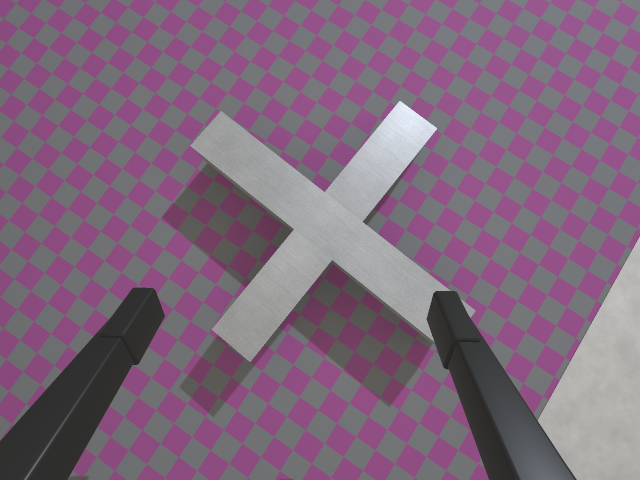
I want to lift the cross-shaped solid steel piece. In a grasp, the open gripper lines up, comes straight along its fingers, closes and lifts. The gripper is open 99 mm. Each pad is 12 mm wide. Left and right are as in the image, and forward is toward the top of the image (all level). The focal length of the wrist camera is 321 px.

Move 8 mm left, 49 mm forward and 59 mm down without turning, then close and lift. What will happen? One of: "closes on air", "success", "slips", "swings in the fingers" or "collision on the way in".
collision on the way in

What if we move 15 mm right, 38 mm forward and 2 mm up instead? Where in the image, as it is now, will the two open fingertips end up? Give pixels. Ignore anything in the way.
(204, 199) and (468, 201)

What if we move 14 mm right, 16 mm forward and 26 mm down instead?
(222, 262) and (439, 264)

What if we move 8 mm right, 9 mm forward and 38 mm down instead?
(215, 277) and (418, 279)

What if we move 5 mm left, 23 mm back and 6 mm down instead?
(152, 362) and (413, 366)

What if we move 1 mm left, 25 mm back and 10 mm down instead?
(168, 366) and (422, 369)

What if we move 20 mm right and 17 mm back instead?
(213, 349) and (486, 352)

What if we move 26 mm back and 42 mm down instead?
(201, 348) and (402, 351)
